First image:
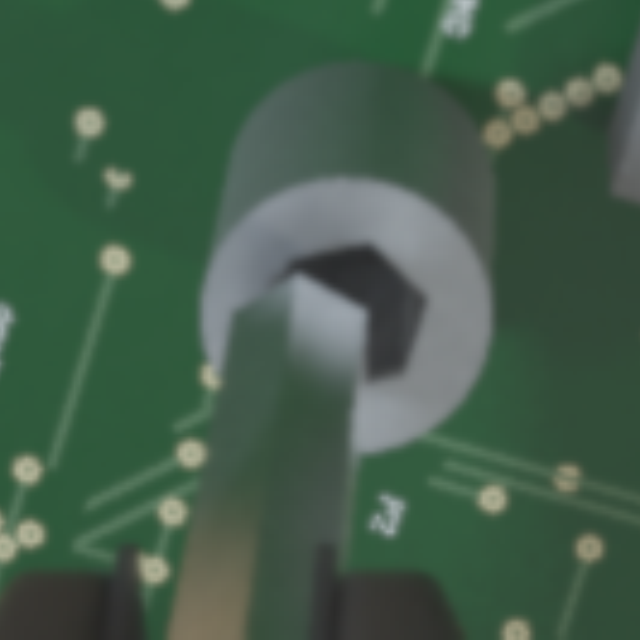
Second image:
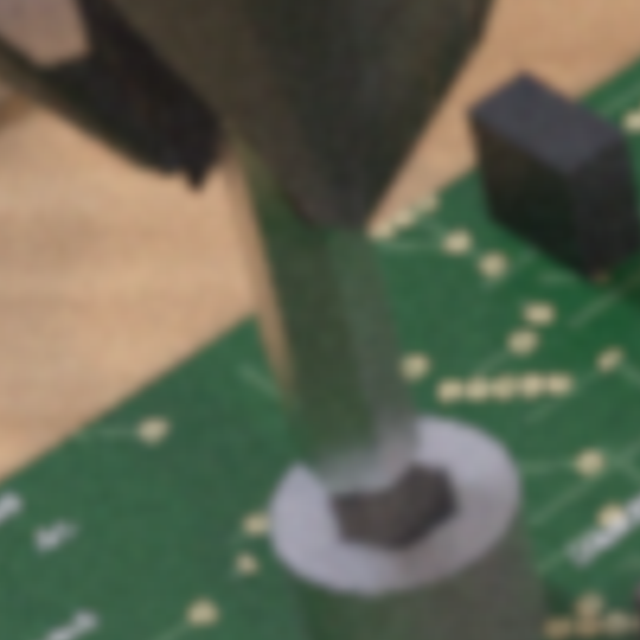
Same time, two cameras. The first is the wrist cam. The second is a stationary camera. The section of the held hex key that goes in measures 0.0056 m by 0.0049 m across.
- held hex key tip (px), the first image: [299, 342]
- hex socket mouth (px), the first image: [346, 317]
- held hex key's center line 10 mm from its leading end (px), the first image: [269, 550]
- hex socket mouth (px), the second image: [394, 504]
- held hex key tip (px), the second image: [361, 458]
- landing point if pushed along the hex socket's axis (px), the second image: [369, 489]
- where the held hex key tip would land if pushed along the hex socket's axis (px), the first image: [304, 307]
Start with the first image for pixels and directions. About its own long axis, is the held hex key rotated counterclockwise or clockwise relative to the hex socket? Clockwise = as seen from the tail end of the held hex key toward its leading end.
counterclockwise
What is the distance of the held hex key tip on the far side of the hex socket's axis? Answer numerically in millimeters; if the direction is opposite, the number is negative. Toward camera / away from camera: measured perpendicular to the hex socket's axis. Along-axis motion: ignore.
-0.2
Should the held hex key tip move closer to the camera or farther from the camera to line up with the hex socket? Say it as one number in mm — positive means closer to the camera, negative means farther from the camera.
-0.2
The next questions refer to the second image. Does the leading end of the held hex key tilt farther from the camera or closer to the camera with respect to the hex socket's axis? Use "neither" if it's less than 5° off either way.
neither
